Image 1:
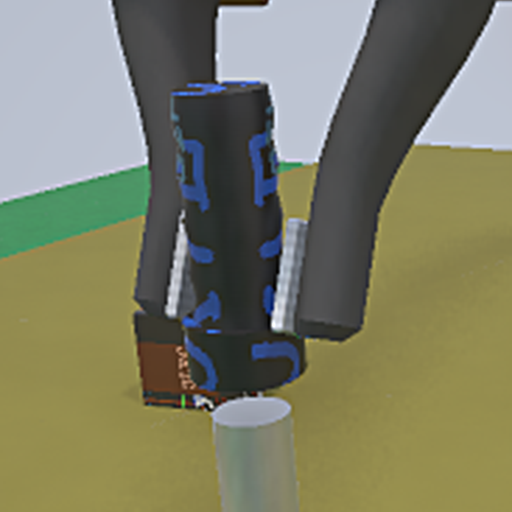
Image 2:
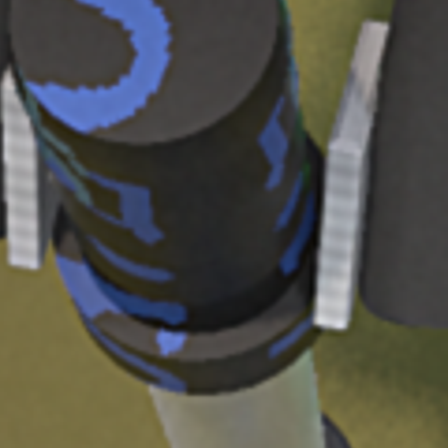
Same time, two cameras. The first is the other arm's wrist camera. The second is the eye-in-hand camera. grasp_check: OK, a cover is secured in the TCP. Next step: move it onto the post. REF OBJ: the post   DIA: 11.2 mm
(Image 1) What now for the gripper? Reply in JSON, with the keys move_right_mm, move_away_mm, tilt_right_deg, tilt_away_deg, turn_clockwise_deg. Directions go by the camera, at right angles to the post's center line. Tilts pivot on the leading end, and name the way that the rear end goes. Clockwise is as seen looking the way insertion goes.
{"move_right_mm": -0.2, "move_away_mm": 0.0, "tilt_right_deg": 0, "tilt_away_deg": 0, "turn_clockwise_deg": 0}

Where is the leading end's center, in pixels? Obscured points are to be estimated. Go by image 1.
(248, 372)

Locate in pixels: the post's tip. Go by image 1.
(251, 411)

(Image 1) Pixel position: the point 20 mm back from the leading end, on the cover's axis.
(234, 233)

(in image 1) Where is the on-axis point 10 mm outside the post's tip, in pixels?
(244, 344)

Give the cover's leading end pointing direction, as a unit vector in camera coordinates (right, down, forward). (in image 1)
[0.06, 0.94, 0.33]

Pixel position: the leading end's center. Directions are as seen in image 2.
(206, 263)

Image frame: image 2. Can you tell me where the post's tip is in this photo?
(210, 291)

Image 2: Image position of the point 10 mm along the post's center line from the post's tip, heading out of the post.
(197, 243)

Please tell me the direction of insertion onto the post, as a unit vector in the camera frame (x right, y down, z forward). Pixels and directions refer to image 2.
[0.06, 0.29, 0.96]

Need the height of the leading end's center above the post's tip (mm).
5.9

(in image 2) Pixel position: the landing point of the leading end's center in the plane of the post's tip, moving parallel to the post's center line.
(213, 290)

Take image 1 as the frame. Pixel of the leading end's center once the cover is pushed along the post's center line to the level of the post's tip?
(252, 411)
